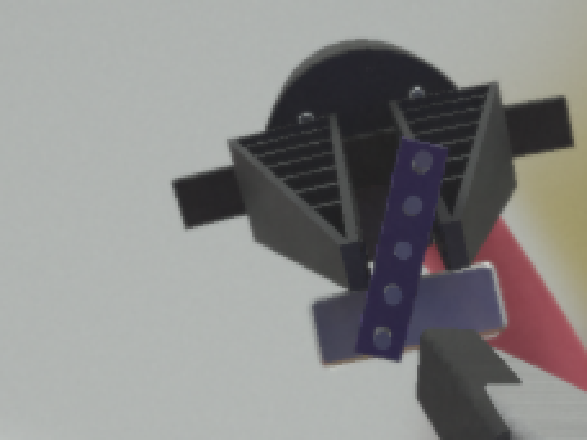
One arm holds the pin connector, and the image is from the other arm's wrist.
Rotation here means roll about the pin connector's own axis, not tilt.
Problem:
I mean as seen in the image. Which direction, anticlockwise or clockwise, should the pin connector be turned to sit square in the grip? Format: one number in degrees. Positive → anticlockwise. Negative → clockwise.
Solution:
24.9
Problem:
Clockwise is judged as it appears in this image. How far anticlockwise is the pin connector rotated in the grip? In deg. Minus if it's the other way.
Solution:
-24.9
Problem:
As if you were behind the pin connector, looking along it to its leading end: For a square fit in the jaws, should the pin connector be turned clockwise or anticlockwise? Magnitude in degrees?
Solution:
clockwise, 24.9 degrees
